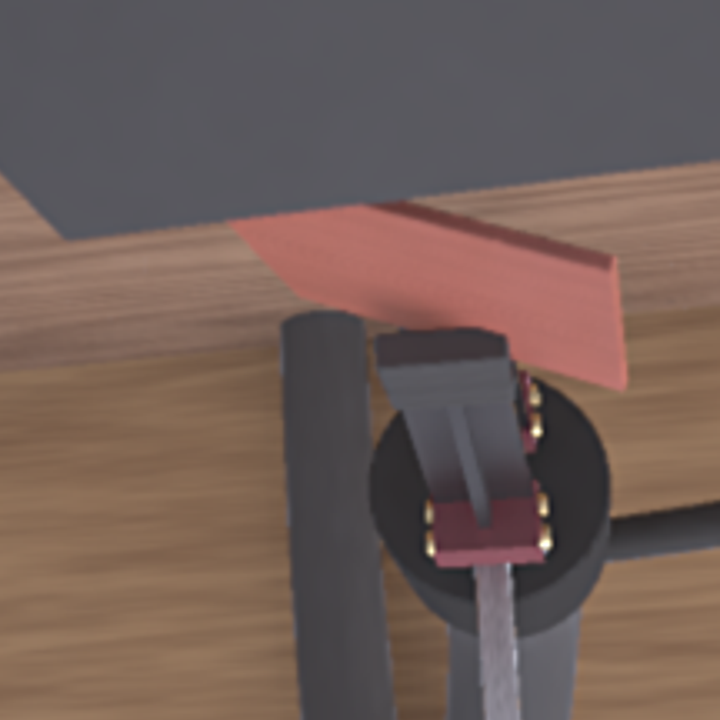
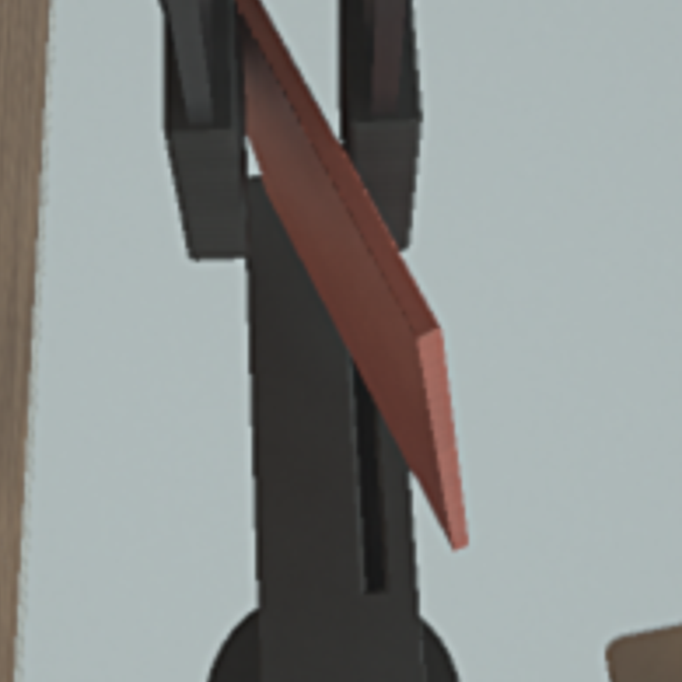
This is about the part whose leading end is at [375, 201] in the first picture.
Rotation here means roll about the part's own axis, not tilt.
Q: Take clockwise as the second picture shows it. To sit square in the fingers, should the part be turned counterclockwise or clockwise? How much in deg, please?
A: 22° clockwise
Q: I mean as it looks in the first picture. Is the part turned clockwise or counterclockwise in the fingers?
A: Clockwise
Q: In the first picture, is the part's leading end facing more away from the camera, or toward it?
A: Toward
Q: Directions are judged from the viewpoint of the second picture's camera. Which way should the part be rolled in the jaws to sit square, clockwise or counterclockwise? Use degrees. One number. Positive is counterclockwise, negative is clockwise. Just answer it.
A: -22
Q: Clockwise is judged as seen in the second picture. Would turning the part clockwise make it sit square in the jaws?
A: Yes
